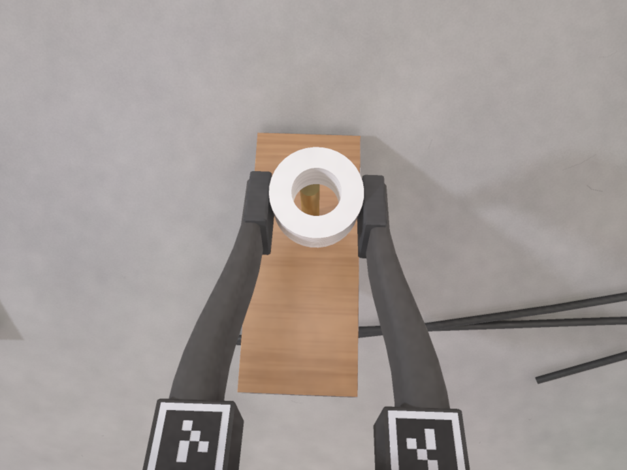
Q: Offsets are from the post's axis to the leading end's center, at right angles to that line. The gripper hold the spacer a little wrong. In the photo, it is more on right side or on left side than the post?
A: Right side
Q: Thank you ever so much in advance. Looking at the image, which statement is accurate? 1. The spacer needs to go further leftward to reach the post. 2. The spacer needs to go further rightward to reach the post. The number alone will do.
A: 1
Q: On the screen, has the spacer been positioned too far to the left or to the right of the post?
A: It has been positioned too far to the right.
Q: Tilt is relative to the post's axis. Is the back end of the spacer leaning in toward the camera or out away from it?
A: toward
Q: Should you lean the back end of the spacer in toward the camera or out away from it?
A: away
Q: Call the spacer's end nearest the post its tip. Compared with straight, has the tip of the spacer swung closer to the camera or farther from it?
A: farther
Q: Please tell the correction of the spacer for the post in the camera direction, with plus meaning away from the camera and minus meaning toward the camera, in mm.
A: +8 mm
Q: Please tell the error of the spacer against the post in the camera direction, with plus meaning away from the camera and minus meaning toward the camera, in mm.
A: -8 mm
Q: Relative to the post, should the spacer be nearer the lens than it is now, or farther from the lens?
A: Farther
